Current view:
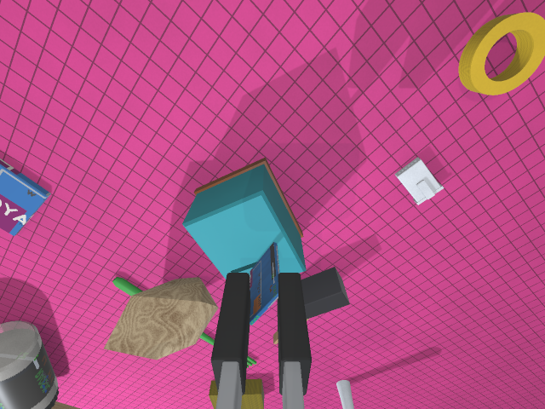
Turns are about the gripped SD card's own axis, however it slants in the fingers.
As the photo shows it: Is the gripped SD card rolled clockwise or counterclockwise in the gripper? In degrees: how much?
Clockwise, 32 degrees
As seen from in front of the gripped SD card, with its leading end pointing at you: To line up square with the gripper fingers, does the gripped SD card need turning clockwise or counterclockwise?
Clockwise
